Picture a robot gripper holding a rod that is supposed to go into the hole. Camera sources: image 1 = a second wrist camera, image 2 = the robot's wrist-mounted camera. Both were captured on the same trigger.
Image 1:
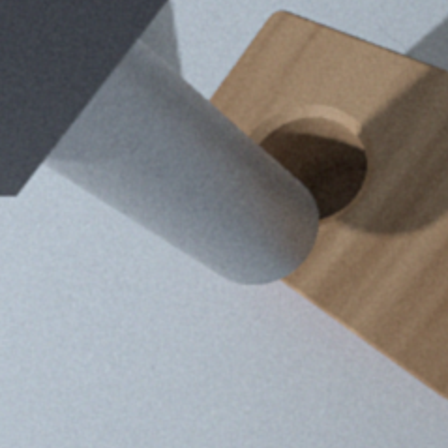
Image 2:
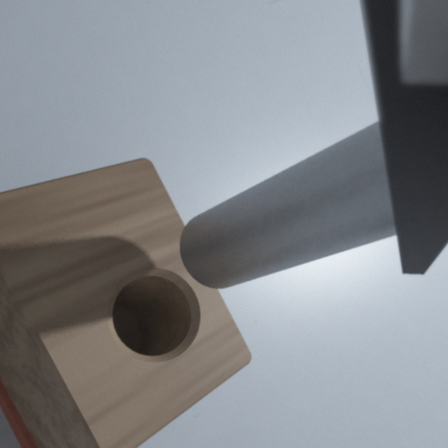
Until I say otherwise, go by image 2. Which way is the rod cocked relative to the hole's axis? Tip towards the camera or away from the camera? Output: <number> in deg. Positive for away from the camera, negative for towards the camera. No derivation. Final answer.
2
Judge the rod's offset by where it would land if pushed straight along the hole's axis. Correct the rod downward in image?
Yes
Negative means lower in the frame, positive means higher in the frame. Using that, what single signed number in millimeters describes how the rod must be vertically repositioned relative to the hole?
-9 mm
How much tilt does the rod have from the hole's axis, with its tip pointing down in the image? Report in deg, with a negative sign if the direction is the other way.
-3
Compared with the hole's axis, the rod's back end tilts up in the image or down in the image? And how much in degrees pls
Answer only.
Down, 3°
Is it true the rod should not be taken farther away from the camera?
Yes
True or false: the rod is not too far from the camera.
False
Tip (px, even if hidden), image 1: [258, 229]
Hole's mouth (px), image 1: [301, 165]
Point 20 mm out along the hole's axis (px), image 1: [260, 131]
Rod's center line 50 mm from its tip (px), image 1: [109, 117]
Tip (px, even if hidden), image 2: [213, 251]
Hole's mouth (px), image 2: [157, 313]
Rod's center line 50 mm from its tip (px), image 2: [331, 202]
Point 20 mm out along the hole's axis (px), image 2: [192, 297]
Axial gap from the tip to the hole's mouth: 15 mm
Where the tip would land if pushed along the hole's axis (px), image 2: [187, 265]
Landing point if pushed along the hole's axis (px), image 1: [291, 249]
